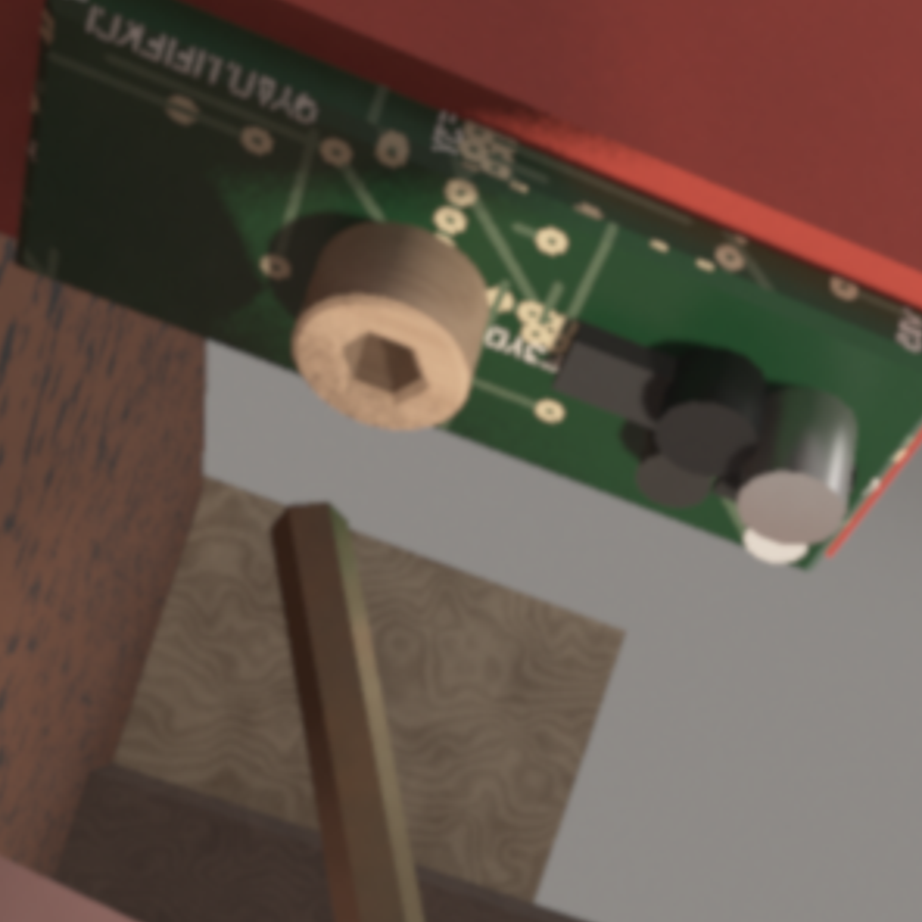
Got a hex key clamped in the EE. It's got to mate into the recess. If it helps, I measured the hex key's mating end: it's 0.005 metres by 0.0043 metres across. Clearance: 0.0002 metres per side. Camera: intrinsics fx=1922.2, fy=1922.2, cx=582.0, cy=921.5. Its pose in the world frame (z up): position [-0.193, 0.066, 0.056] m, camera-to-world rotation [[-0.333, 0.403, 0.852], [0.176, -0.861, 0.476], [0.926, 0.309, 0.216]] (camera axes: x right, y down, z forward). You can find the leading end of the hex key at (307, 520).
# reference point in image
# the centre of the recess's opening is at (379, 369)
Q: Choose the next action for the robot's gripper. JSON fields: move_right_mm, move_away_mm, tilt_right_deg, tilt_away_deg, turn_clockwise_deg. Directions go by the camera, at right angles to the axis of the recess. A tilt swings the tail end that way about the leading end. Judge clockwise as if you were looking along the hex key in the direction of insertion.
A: {"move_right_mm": 1.4, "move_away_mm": -1.9, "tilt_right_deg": -23, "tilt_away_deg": 0, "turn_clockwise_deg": 13}

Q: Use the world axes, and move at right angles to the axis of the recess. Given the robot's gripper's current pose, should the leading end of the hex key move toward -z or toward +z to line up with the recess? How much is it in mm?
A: +z, 1.3 mm

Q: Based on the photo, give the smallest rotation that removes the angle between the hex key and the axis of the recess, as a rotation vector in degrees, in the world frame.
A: [23, 0, 1]
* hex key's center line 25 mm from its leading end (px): (372, 881)
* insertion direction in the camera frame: [0.18, -0.86, 0.48]
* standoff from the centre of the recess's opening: 11.9 mm
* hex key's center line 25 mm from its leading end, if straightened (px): (199, 859)
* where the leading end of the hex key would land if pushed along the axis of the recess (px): (352, 381)
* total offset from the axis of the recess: 2.4 mm
